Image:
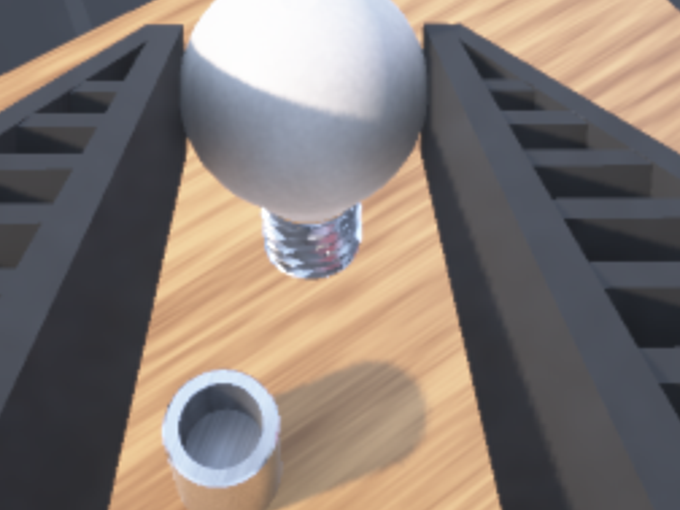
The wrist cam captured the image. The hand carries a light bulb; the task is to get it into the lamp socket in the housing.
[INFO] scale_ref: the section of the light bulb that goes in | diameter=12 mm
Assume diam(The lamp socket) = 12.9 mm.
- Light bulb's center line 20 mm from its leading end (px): (306, 134)
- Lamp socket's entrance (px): (220, 425)
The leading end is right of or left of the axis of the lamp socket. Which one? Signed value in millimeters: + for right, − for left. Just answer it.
14.3
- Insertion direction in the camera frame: [-0.02, 0.63, 0.78]
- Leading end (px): (313, 241)
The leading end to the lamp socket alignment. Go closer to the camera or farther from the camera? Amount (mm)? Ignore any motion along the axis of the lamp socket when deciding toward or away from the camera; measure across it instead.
4.9 mm closer
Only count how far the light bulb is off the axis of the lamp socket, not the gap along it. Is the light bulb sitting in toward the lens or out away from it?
out
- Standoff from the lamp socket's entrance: 48.3 mm
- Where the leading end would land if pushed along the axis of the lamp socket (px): (311, 383)
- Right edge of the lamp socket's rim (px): (263, 420)
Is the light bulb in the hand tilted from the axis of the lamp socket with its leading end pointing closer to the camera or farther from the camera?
Closer
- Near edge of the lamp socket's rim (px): (223, 469)
